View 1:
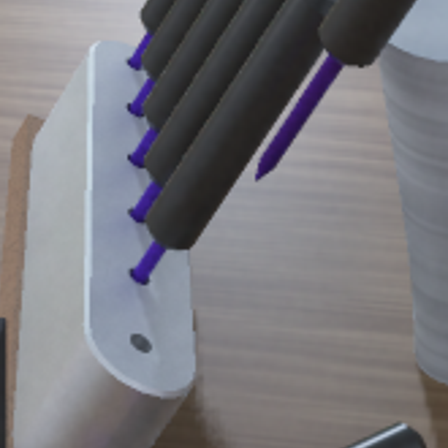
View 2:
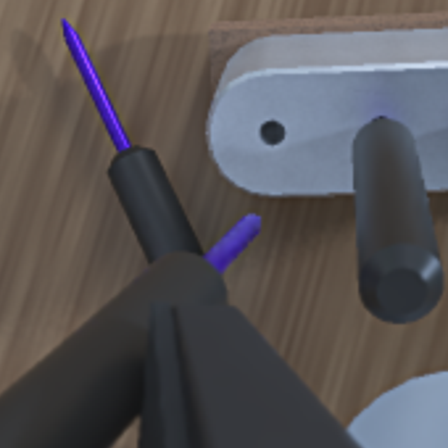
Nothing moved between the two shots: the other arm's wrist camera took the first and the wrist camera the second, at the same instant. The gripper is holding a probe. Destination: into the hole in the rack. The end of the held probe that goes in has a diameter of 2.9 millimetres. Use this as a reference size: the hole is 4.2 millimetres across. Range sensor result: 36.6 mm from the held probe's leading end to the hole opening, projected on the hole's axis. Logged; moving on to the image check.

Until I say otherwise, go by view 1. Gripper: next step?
Tilt the probe's back end 12° further from the camera, pivoting on its tip. Move the probe 1 mm to the left. Then slide it straight in.
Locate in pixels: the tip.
(255, 180)
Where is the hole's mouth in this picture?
(140, 343)
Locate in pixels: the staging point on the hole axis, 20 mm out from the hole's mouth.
(200, 254)
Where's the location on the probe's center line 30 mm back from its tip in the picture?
(342, 50)
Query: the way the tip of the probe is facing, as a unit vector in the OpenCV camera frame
[-0.42, 0.73, 0.53]
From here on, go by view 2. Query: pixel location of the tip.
(258, 217)
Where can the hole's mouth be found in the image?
(272, 133)
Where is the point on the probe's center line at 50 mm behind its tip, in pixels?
(123, 355)
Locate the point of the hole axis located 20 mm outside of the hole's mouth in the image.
(265, 172)
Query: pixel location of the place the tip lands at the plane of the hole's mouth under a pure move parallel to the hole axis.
(271, 137)
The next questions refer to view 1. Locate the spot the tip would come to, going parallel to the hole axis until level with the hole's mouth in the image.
(144, 345)
